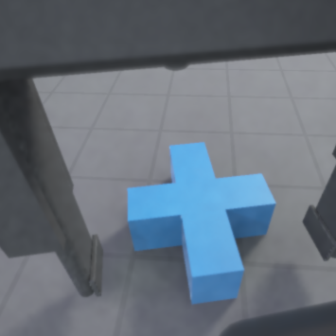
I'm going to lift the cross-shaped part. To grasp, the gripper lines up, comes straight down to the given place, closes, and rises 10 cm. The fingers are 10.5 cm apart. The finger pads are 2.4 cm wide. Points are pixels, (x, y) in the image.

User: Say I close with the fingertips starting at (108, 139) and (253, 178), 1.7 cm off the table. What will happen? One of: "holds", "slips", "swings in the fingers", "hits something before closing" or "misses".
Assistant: hits something before closing
